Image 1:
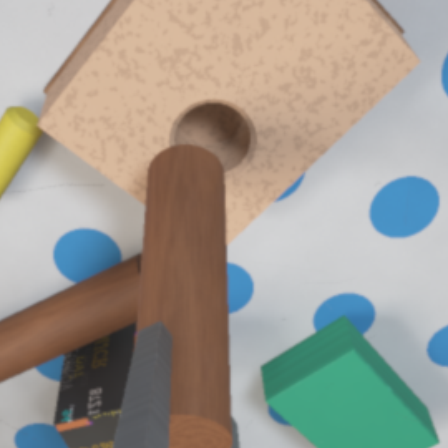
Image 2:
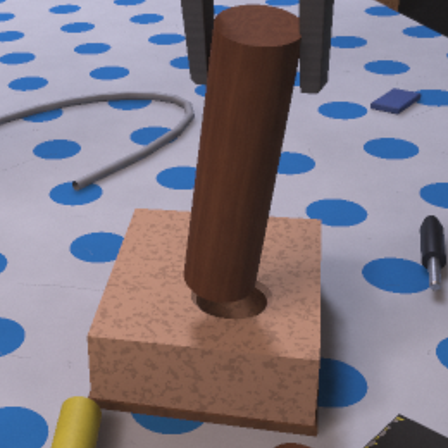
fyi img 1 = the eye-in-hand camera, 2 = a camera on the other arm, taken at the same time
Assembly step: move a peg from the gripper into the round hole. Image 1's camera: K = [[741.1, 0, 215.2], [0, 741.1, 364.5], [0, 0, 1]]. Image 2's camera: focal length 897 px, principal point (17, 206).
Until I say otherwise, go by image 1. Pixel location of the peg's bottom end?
(186, 176)
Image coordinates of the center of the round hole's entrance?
(212, 142)
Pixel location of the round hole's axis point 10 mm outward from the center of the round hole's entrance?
(214, 158)
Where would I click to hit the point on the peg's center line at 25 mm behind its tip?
(185, 238)
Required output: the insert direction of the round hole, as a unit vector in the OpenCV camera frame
[-0.05, -0.67, 0.74]
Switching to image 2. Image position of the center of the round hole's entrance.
(231, 296)
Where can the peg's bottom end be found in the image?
(219, 277)
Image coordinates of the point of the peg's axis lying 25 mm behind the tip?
(229, 215)
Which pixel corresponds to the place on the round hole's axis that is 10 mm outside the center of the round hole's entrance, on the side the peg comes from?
(232, 269)
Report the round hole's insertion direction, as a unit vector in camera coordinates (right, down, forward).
[0.09, 0.88, 0.47]
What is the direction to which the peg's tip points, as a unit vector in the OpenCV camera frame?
[0.03, 0.77, 0.63]
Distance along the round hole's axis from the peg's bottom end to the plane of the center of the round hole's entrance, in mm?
12 mm
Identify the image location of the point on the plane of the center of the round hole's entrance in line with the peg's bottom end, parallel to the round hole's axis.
(218, 310)
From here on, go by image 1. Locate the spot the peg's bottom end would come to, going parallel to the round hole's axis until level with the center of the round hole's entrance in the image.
(185, 156)
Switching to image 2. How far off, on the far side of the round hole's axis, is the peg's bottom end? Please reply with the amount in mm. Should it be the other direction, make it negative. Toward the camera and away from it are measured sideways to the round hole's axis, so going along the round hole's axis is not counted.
-8
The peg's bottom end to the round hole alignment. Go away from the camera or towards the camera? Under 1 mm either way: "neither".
Away
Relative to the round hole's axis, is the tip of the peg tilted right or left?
Left
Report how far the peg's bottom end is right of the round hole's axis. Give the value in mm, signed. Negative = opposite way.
-4
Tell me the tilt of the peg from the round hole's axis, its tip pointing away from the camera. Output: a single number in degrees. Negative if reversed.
11
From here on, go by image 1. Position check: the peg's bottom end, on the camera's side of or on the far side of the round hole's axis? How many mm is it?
4 mm to the far side
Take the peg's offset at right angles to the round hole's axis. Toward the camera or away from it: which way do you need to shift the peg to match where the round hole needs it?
Toward
